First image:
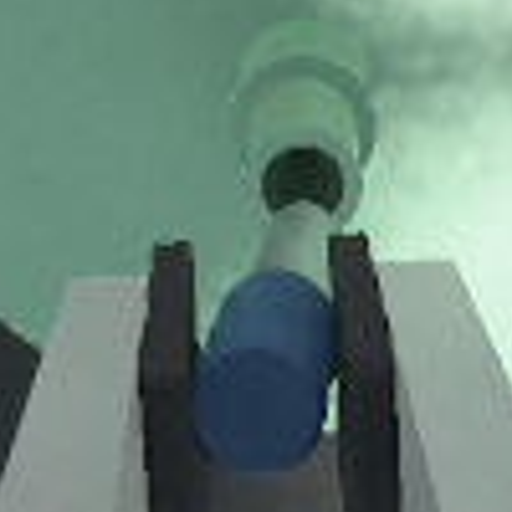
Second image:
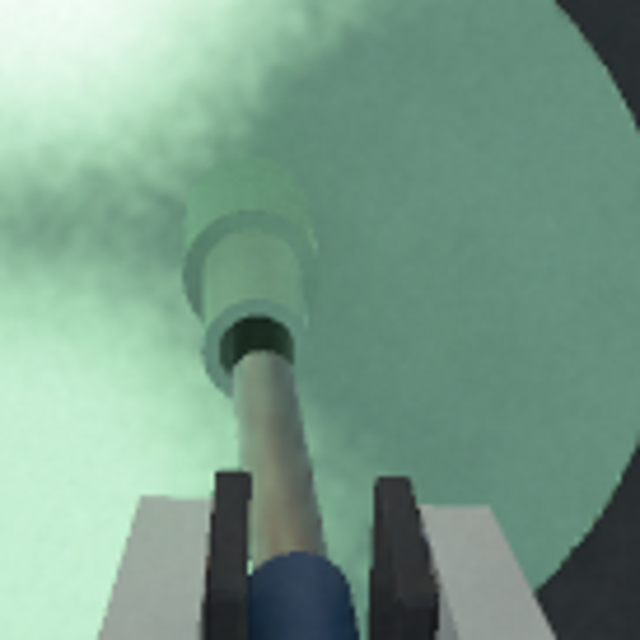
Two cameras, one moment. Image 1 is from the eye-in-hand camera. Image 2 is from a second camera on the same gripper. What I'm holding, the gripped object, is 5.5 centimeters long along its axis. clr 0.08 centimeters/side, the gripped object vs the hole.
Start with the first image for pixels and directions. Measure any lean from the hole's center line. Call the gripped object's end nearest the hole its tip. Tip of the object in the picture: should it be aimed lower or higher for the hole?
higher

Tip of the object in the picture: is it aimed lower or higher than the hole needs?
lower

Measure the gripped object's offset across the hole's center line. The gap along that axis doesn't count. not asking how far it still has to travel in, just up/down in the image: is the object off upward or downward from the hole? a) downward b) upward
a

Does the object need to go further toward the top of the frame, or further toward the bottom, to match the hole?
Further toward the top

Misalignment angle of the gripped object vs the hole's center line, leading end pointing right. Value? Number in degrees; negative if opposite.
3

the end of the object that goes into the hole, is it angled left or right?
right

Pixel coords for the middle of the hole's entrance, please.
(302, 185)

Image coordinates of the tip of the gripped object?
(302, 236)

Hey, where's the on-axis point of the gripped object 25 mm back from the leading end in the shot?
(285, 298)

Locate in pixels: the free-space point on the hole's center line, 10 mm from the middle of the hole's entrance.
(303, 214)

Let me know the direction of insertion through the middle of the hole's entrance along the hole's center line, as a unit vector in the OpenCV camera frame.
[0.02, -0.17, 0.98]

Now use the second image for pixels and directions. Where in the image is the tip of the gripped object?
(262, 380)

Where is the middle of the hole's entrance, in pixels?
(257, 351)

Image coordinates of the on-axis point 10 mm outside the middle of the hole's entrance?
(260, 389)

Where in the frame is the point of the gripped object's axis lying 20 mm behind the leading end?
(279, 493)

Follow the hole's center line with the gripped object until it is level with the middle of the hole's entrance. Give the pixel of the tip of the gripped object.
(258, 337)

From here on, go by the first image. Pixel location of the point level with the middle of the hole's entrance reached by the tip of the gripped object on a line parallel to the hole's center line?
(302, 202)

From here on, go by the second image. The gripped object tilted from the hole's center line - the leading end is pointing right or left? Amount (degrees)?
2 degrees left

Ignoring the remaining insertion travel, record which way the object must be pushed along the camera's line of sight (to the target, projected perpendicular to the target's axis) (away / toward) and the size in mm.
Away, 1 mm

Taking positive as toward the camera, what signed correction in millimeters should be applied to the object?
-1 mm
